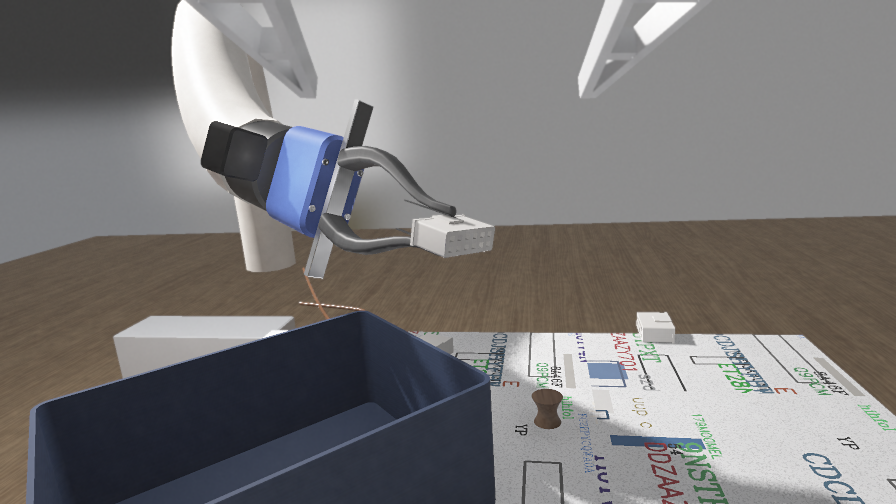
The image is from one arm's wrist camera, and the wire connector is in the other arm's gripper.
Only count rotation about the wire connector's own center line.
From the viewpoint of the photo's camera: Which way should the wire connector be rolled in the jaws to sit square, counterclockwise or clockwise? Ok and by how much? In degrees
clockwise, 15°
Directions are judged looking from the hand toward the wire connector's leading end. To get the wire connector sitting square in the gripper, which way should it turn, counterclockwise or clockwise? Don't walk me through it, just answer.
counterclockwise
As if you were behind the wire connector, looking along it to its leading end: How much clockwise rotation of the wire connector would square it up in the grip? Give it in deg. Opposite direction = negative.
-15
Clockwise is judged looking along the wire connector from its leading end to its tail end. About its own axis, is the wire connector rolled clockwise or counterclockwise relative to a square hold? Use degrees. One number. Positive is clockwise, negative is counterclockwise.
-15
